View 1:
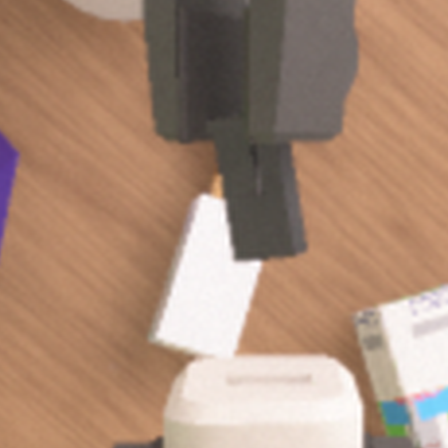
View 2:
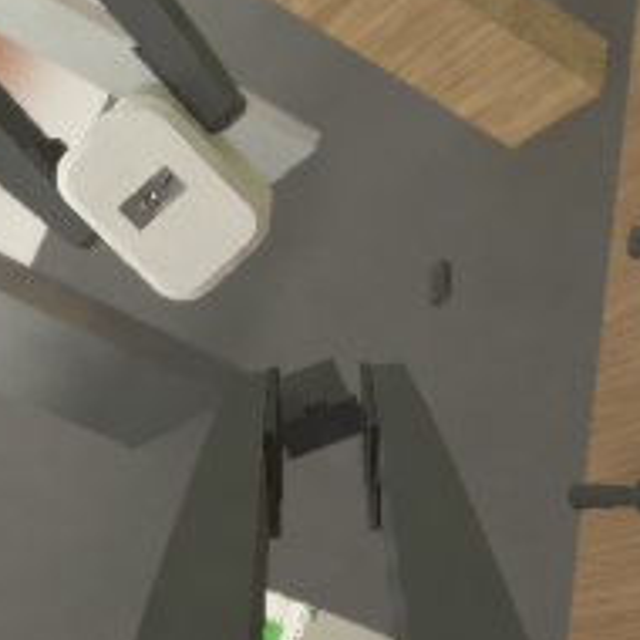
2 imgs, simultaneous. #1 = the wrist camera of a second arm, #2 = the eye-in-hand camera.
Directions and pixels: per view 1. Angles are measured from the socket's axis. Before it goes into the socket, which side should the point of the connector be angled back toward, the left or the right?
It should be angled back toward the left.
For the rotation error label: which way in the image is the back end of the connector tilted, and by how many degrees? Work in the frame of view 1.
Left, 9°
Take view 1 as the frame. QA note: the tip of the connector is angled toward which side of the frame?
Right
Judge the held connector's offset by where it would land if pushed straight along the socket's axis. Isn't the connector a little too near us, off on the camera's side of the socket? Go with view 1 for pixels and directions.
No
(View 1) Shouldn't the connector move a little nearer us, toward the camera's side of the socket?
Yes
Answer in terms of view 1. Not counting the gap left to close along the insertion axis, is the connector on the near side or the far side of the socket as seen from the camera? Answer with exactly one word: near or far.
far
